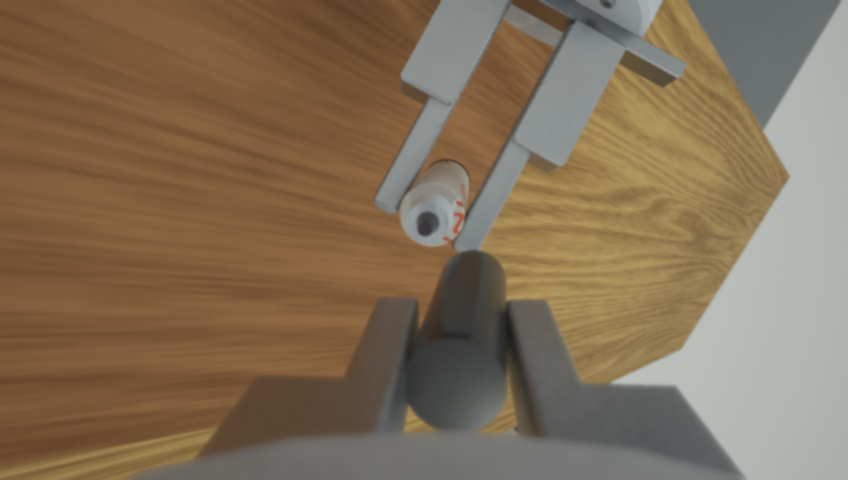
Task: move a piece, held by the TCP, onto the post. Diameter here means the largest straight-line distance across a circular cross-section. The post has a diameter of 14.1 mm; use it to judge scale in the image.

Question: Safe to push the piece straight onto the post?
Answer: Not yet. Swing the piece's rear end 2.3° right, pivoting on its leading end. Shift the piece 16.0 mm left and 8.1 mm toward the camera. Then guide it straight on.
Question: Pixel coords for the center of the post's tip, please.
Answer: (424, 229)
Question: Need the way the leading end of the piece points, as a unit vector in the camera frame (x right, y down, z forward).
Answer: [0.14, -0.24, 0.96]
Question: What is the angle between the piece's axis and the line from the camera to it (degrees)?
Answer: 18.3°
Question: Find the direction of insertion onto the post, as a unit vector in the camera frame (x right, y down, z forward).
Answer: [0.10, -0.24, 0.97]
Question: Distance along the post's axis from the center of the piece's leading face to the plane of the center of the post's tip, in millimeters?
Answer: Unclear when looking along the axis: roughly 0 to 16 mm. A side view would help.
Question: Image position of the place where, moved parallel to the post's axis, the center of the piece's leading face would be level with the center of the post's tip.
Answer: (473, 268)
